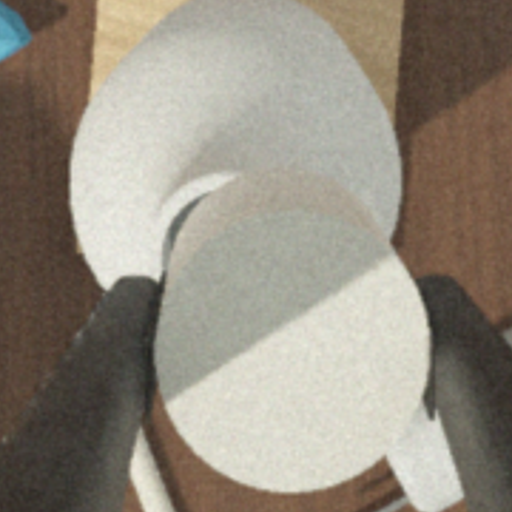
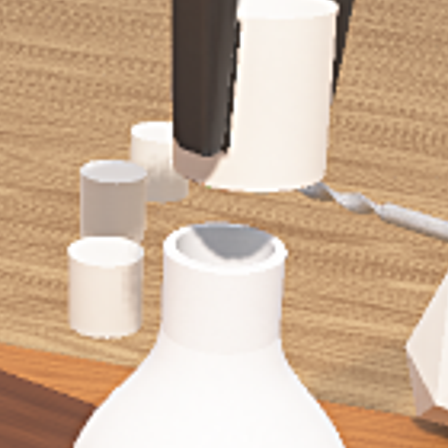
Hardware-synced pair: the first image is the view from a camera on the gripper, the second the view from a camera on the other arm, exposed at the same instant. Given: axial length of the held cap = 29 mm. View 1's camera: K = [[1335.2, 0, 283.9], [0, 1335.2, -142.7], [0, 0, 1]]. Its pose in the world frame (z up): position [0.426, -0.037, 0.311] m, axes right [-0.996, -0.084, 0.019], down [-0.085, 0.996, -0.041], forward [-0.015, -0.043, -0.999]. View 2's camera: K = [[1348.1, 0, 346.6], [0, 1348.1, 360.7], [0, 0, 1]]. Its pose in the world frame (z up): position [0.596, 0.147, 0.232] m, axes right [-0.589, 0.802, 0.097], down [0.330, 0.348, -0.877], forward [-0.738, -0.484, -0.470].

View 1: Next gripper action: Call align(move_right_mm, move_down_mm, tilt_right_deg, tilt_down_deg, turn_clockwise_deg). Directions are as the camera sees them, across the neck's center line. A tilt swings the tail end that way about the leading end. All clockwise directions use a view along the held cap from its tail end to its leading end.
align(-6.5, 0.4, -1, 2, 0)
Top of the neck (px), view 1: [229, 257]
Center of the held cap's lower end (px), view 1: [280, 280]
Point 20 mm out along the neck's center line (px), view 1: [225, 302]
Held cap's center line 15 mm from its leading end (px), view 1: [286, 312]
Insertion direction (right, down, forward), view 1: [-0.02, 0.04, 1.00]
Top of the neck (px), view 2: [225, 245]
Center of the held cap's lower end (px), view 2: [249, 168]
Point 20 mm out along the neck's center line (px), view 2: [231, 137]
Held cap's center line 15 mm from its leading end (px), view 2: [253, 84]
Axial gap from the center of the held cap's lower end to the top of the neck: 12.7 mm
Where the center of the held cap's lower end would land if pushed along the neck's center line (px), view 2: [244, 234]
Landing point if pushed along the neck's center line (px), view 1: [279, 253]
